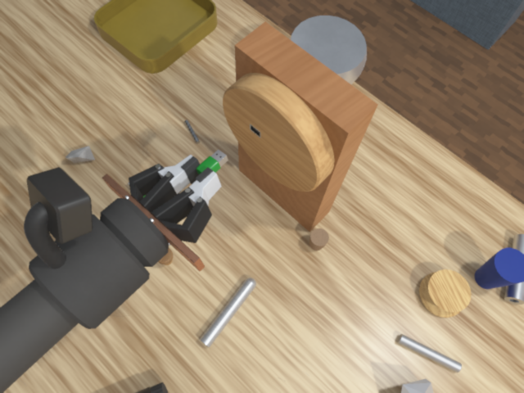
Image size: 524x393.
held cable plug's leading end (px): (223, 154)
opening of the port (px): (255, 130)
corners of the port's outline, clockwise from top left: (250, 124), (260, 132), (259, 137), (250, 129)
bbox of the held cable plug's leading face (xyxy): [218, 149, 228, 160]
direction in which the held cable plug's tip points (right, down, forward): [0.69, -0.65, 0.31]
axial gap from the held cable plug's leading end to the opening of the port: 37.8 mm
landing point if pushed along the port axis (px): (252, 129)

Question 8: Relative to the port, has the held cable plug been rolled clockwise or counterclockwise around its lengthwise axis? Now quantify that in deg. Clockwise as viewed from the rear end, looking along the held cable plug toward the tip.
Unclear from this view: somewhere between 8.0 degrees clockwise and 30.0 degrees counterclockwise. A closer look or another angle would help.

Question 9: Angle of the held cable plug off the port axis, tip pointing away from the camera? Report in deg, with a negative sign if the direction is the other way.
0.0

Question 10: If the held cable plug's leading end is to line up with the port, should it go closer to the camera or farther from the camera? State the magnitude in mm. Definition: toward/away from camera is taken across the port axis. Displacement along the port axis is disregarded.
Unclear from this view: somewhere between 5.0 mm closer and 5.0 mm farther. A closer look or another angle would help.
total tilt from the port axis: 0.0 degrees
